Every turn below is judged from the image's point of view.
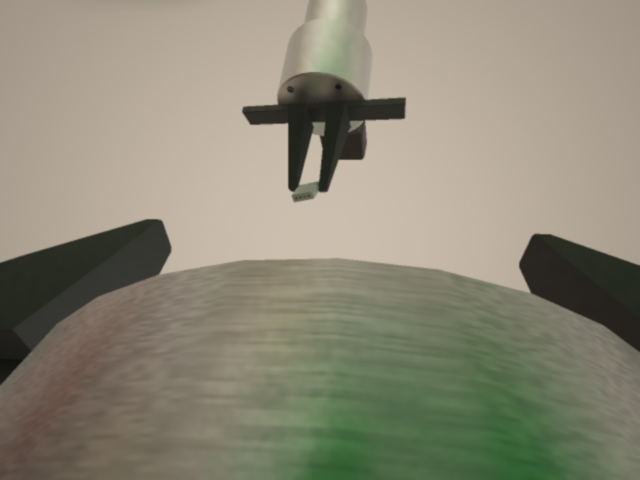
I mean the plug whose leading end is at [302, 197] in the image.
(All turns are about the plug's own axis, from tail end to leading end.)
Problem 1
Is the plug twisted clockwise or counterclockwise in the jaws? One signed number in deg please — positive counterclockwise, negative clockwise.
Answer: 13

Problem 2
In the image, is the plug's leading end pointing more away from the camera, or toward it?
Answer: toward
